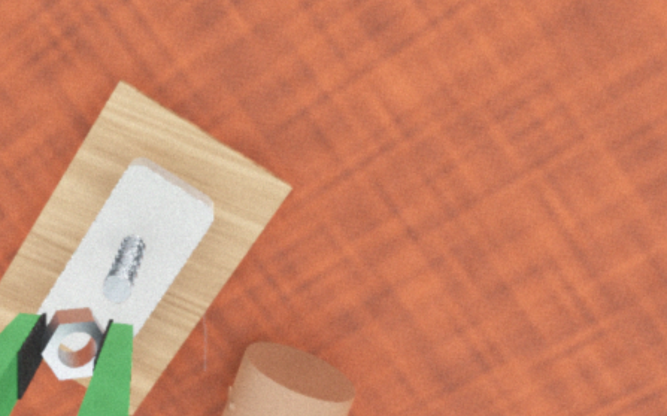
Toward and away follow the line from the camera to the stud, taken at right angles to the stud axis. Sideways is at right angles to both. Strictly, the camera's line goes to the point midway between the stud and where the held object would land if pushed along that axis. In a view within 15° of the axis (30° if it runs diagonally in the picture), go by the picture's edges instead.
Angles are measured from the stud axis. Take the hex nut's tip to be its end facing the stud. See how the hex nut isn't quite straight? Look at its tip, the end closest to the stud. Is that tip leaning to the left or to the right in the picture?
Left
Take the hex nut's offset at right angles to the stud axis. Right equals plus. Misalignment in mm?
-5.4 mm
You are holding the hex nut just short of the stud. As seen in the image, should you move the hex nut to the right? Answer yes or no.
Yes
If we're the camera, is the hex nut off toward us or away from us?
away from us
